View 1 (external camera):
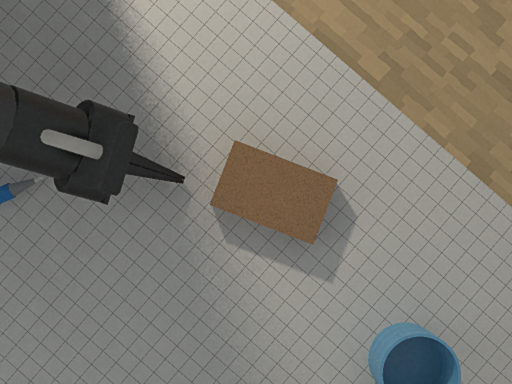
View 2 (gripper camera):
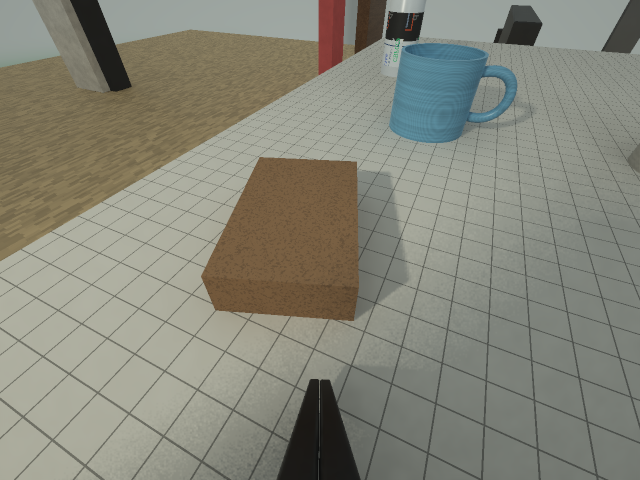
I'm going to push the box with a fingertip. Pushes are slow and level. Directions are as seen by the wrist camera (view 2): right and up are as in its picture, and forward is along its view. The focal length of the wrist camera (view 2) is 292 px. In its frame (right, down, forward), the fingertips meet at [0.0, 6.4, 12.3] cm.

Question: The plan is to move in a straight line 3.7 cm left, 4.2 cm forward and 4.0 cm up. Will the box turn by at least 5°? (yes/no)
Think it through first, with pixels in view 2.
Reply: The push goes from [319, 392] to [254, 282].
In view 2, it goes mostly up.
The center of mass is at [297, 223]. Projected to the push's height, it's at [298, 230].
The push's line passes left of the center of mass.
Pushing up, left of the center of mass, turns it clockwise.
Answer: yes
